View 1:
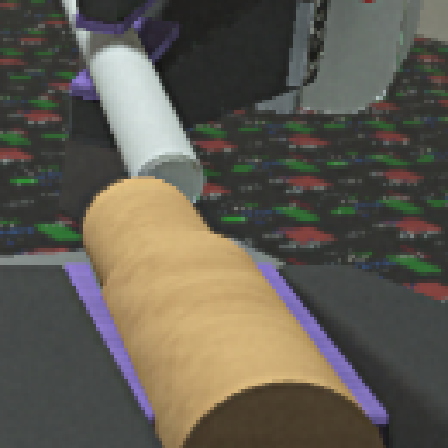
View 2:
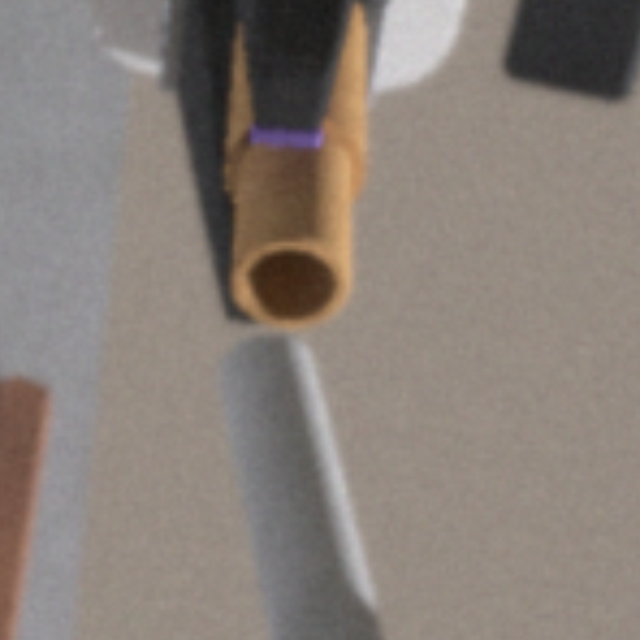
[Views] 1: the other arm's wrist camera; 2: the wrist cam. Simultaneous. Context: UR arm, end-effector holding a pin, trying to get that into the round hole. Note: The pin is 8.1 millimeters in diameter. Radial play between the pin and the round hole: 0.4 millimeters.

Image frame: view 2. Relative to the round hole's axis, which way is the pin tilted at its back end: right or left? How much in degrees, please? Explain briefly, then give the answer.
Tip at [263, 365]
20 mm back along its center line: [302, 534]
If it were straight, that would be at [254, 531]
The difference has a component of 48.1 px right
At about 12.93 px/mm, that's 48.1 / 12.93 = 3.7 mm
Its back end leans asin(3.7 / 20) = 11° that way, so its tip points left
So: 11° right
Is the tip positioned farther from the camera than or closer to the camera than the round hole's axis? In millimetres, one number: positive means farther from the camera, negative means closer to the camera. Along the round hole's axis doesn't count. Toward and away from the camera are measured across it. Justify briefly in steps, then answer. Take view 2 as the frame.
View 2: tip at [263, 365], round hole at [290, 285]
View 1: tip at [170, 186], round hole at [138, 230]
Let g be the gap along the axis, d the offset away from view 2's camera, and s the offset to the right in view 2
s ≈ -2.1 mm
In view 2 it looks 6.9 mm out along the axis: 0.62 g + 0.79 d + 0.01 s = 6.9
In view 1 it looks 5.7 mm across the axis (right is positive): -0.82 d + 0.58 s = 5.7
Solving: g = 21.9 mm, d = -8.4 mm
So: -8.4
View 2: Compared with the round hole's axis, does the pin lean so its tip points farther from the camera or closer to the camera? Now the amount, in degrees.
1° closer
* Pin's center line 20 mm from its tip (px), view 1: [137, 109]
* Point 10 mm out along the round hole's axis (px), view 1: [120, 197]
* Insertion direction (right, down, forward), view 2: [0.15, -0.71, 0.69]
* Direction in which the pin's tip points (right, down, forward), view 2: [-0.04, -0.72, 0.69]
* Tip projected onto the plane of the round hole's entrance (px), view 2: [271, 214]
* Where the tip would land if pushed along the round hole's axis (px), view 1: [218, 256]
